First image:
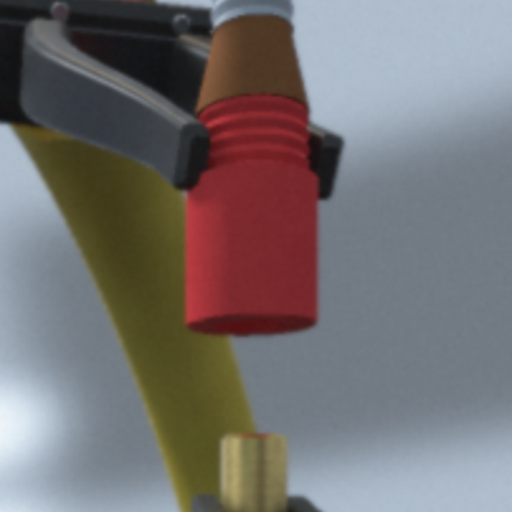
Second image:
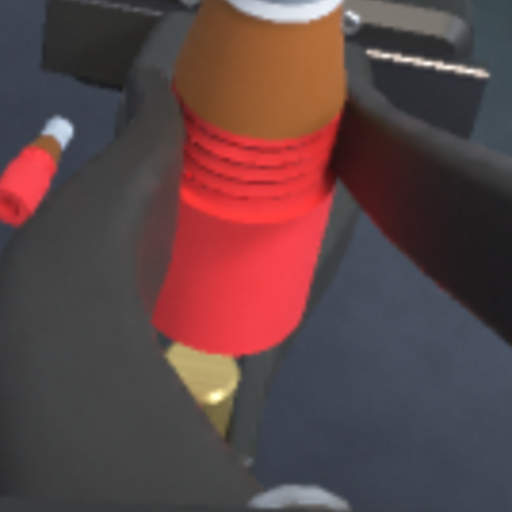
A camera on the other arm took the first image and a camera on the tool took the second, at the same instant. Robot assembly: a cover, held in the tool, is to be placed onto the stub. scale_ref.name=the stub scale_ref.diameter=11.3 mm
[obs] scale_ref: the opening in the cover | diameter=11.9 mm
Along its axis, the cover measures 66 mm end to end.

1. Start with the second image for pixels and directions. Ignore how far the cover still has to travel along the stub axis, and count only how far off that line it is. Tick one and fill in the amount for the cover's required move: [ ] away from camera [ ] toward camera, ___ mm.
Away from camera, 1.7 mm
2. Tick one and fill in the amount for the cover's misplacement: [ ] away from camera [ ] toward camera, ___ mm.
Toward camera, 1.7 mm
